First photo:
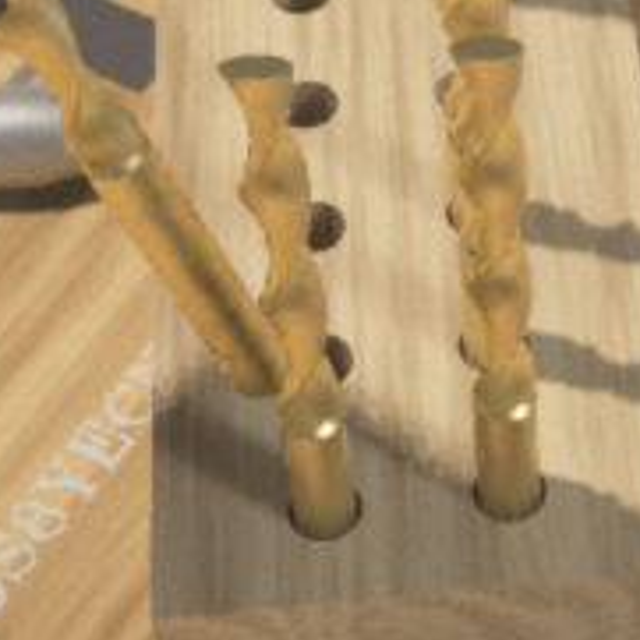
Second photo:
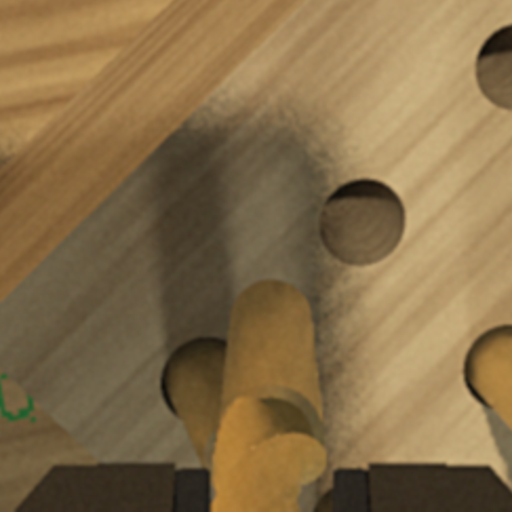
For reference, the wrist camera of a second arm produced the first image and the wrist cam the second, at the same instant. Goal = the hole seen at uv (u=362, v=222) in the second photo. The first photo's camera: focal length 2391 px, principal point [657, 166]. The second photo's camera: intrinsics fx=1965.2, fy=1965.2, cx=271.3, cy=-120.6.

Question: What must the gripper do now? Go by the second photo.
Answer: Tilt the held bit's back end 12° to the right and 8° toward the bottom of the picture, pivoting on its leading end. Shift the held bit 8.6 mm to the right and 3.1 mm toward the top of the picture. Then push it straight in.
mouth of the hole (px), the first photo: [318, 361]
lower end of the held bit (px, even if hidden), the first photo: [265, 374]
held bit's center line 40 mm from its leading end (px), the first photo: [62, 75]
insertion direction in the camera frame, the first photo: [-0.02, 0.66, 0.75]
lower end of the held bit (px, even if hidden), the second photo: [271, 318]
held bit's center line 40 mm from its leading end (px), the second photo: [270, 488]
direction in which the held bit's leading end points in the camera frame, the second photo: [0.00, 0.04, 1.00]
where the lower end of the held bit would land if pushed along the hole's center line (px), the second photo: [241, 273]
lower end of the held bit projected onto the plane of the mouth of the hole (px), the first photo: [278, 444]
